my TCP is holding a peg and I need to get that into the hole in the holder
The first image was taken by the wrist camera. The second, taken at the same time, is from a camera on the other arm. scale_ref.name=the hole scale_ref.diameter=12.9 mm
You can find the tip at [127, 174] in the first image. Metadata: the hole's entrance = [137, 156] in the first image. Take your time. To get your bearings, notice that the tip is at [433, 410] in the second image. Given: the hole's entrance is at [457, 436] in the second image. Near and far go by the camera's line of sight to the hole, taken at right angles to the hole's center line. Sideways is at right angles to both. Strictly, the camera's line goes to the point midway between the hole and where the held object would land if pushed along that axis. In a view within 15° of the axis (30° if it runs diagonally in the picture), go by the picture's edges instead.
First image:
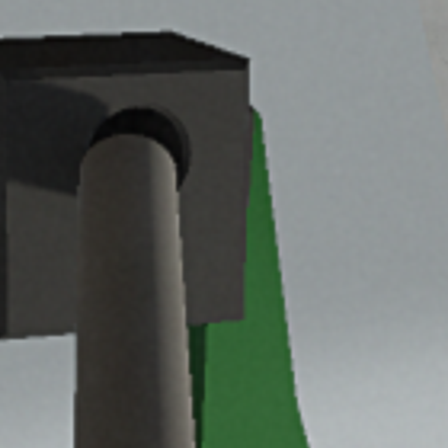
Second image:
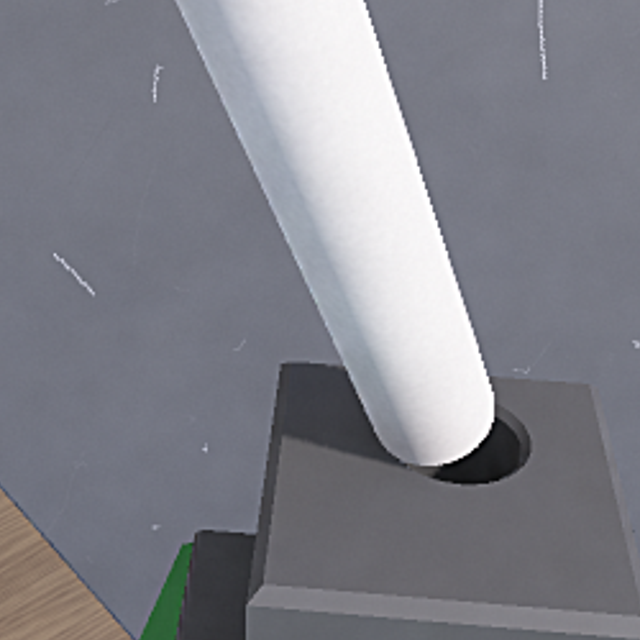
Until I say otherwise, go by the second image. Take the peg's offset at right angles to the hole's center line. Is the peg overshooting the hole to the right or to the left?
left
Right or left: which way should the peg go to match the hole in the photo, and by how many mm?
Right, 2.6 mm
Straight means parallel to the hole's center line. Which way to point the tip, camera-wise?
Toward the camera.
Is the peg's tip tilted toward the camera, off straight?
No.
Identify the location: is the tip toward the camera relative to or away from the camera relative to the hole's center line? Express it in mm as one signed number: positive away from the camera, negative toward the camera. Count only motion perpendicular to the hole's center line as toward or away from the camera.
-1.6
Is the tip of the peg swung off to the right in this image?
Yes.
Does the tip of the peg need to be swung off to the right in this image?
No.
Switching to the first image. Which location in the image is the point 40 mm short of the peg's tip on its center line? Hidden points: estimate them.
[132, 386]
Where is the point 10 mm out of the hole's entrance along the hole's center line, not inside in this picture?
[165, 173]
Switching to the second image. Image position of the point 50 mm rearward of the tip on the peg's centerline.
[285, 34]
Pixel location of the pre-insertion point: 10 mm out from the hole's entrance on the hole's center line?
[467, 352]
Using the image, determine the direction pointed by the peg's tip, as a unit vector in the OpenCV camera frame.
[0.29, 0.67, 0.68]
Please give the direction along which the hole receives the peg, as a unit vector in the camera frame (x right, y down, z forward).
[-0.03, 0.90, 0.43]
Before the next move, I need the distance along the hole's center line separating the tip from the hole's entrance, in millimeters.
3.9 mm
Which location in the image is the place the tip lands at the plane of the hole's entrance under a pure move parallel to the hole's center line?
[430, 442]
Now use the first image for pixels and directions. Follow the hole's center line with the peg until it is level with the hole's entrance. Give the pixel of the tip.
[117, 168]
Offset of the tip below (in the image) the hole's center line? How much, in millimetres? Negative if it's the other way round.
2.6
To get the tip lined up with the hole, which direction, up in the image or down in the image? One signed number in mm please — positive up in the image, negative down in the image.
2.6
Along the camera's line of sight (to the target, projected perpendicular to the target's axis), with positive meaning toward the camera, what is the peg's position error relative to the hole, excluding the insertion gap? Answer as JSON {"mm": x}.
{"mm": 1.6}
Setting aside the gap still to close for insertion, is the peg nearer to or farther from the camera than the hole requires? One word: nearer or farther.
nearer
